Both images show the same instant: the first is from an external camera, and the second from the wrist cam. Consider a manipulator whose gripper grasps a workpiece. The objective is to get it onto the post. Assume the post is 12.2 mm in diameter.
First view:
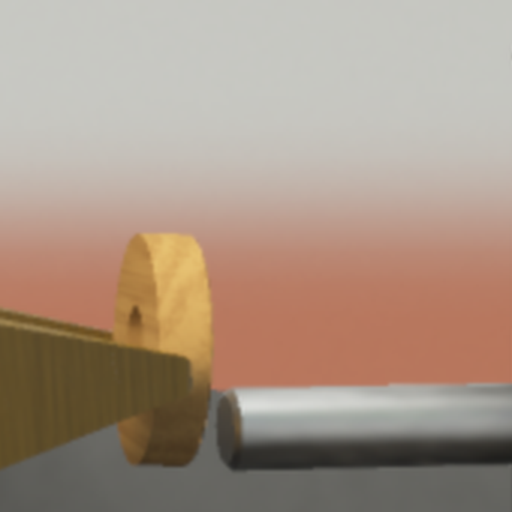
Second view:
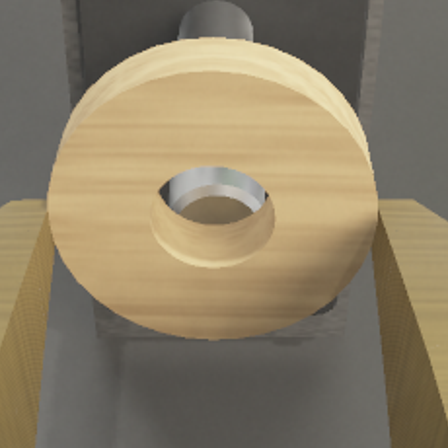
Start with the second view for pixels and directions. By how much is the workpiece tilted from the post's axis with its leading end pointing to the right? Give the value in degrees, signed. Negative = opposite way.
1
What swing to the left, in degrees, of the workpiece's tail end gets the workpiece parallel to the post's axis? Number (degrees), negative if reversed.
-1
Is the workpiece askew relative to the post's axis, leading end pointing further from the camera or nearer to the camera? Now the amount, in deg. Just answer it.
further, 2°
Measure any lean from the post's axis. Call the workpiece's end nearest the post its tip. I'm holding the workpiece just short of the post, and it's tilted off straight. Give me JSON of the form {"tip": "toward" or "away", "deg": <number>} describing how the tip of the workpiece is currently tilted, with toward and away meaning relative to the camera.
{"tip": "away", "deg": 2}
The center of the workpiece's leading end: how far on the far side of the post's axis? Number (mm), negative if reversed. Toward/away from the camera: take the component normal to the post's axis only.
-12
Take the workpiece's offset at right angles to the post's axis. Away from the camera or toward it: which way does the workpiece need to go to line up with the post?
away
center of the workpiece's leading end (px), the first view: (186, 350)
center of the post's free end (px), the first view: (225, 429)
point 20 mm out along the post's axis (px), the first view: (90, 432)
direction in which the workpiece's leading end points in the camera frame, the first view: [1.00, 0.02, 0.07]
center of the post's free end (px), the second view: (217, 229)
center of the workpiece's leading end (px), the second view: (213, 177)
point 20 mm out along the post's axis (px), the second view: (217, 347)
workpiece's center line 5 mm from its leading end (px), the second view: (212, 204)
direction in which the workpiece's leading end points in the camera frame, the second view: [0.02, -0.68, 0.73]
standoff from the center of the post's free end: 6 mm
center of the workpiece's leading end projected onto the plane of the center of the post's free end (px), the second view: (213, 148)
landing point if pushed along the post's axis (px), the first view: (224, 349)
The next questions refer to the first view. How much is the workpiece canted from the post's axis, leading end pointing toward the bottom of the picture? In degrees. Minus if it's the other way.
2
